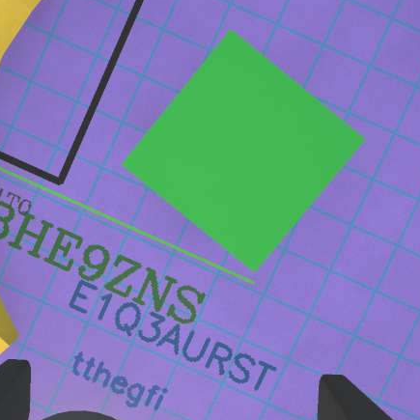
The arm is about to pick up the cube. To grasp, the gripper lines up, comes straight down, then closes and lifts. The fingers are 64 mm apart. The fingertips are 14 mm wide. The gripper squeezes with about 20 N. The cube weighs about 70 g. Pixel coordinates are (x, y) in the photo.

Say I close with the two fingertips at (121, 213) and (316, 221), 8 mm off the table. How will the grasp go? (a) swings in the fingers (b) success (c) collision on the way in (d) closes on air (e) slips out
e
